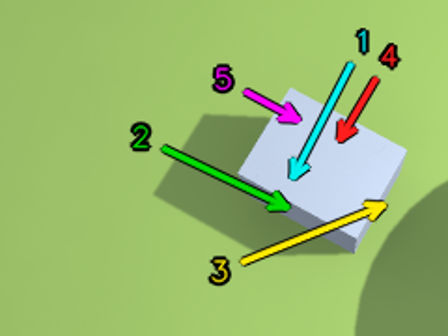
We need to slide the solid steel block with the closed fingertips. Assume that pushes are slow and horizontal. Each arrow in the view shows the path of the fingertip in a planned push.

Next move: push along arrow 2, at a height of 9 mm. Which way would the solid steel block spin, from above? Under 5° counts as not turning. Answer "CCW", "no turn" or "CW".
CCW
